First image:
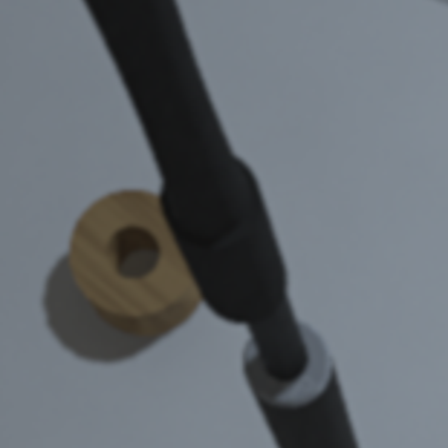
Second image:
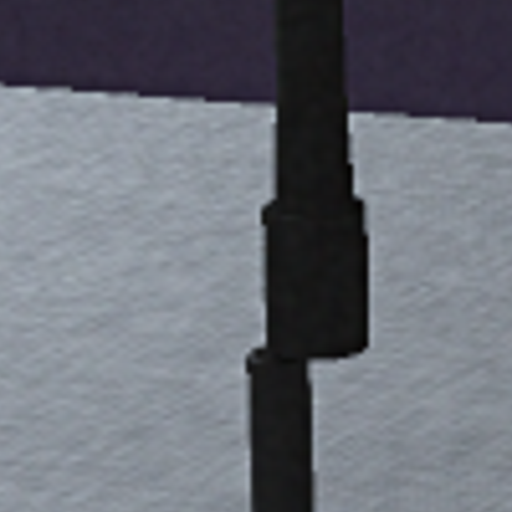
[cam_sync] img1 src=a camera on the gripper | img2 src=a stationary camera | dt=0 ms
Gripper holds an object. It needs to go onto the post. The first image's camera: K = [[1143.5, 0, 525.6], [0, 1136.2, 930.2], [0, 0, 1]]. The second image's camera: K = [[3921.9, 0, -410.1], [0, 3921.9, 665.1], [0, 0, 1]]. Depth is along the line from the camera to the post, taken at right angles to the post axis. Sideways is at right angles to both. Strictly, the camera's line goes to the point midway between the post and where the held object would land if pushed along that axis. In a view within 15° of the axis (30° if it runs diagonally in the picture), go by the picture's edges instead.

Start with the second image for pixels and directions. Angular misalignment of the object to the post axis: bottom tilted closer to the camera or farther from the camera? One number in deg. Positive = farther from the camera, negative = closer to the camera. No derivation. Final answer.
0
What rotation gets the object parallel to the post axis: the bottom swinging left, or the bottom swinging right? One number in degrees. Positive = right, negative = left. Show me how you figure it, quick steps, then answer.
Bottom at [318, 347]
30 mm back along its center line: [311, 98]
If it were straight, that would be at [311, 98]
The difference has a component of 0.0 px left
At about 8.78 px/mm, that's 0.0 / 8.78 = 0.0 mm
Its tail end leans asin(0.0 / 30) = 0° that way
=> 0
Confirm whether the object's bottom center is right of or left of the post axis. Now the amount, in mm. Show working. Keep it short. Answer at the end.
Bottom at [318, 347], post at [278, 351]
Gap along the axis ≈ 0.1 mm
Pushed straight on, it lands at [318, 348]
Its miss has a component of 39.9 px right
Scale that way ≈ 8.57 px/mm
Offset = 39.9 / 8.57 = 4.7 mm
=> right, 4.7 mm
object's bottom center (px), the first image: [243, 281]
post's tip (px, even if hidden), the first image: [243, 247]
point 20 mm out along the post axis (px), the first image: [203, 143]
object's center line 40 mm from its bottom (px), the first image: [150, 48]
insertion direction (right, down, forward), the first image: [-0.02, 0.01, 1.00]
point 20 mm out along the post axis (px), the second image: [273, 187]
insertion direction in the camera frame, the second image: [0.09, 0.93, 0.35]
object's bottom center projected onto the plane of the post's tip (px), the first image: [243, 281]
